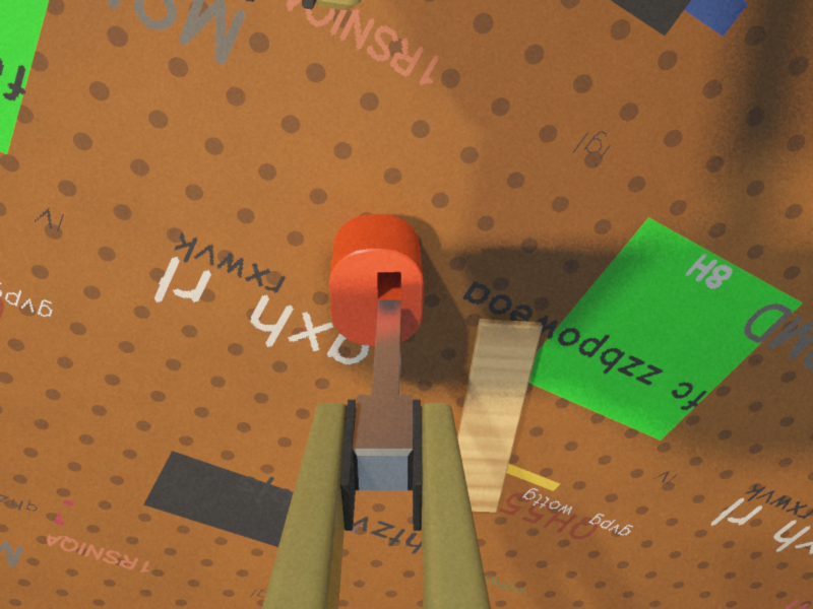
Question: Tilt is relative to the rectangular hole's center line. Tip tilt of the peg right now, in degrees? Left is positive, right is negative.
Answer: -2°
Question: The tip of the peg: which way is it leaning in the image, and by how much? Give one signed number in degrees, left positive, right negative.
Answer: -2°
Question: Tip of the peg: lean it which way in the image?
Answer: Left
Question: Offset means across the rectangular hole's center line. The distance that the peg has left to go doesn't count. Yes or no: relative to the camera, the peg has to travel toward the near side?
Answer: Yes
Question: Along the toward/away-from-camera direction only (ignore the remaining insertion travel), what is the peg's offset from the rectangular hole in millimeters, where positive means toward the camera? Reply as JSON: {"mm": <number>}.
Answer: {"mm": -6.8}
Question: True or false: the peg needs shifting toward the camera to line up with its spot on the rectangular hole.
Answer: True
